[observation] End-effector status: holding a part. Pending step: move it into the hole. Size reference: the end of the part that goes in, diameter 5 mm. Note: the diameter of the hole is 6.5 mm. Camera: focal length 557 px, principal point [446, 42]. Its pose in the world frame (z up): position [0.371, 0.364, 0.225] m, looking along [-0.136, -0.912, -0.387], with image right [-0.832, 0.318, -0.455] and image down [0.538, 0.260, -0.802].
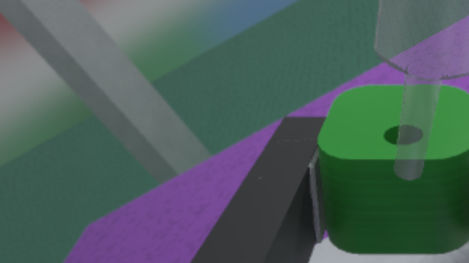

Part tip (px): [408, 170]
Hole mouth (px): [403, 134]
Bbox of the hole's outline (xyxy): [383, 125, 423, 145]
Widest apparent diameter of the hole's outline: 40 px
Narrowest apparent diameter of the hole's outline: 20 px
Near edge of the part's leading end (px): [408, 179]
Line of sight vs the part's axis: 50°
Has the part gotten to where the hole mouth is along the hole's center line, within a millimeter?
Yes
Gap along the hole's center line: 0.6 mm
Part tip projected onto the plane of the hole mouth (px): [408, 173]
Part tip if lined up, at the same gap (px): [403, 131]
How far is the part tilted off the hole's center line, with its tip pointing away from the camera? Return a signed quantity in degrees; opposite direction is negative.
+7
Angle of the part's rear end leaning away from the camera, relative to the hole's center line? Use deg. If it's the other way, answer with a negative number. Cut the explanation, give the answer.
-7
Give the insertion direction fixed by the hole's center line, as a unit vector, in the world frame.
[0.45, -0.08, -0.89]
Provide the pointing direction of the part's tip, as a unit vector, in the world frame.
[0.54, -0.24, -0.80]
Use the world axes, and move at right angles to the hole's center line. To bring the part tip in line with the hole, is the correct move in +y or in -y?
-y
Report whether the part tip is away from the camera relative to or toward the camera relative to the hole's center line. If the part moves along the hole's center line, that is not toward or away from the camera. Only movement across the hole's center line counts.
Toward
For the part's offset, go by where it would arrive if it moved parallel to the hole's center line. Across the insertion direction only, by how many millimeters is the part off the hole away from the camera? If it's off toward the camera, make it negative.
-11.2 mm
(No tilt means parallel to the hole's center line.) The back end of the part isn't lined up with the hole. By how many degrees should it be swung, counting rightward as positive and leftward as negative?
-9°
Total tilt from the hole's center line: 12°
